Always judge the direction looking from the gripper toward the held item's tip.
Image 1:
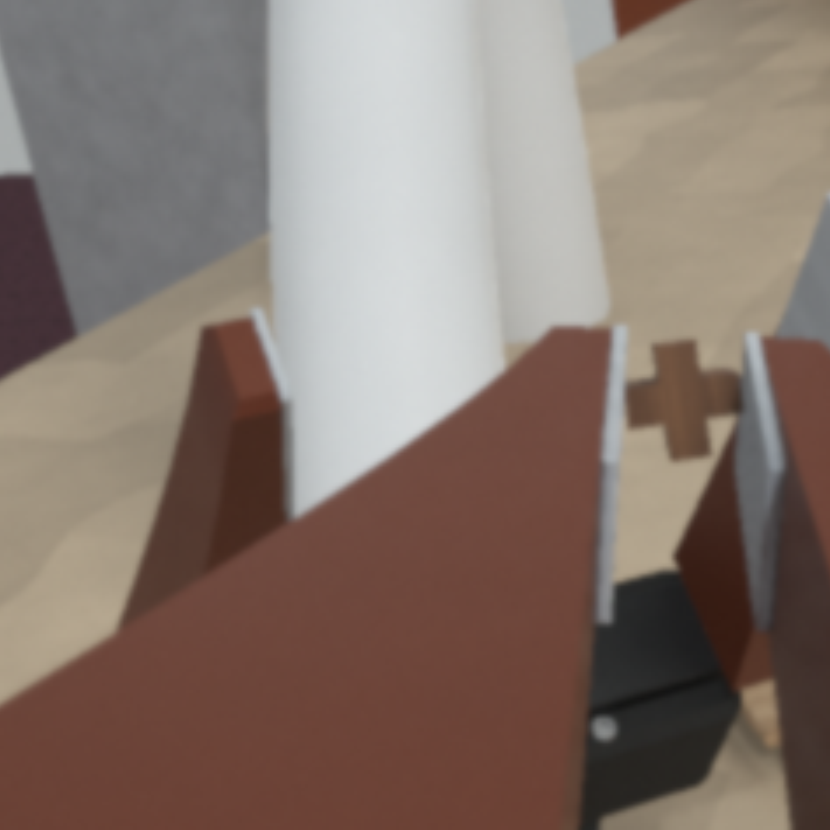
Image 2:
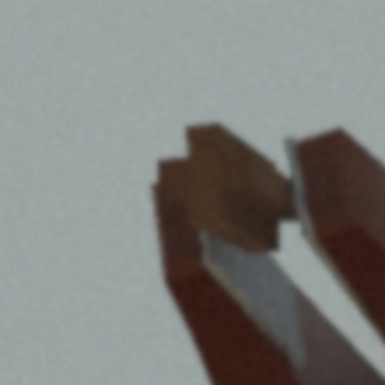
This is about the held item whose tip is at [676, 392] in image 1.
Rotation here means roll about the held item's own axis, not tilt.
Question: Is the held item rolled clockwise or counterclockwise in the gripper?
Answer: Counterclockwise
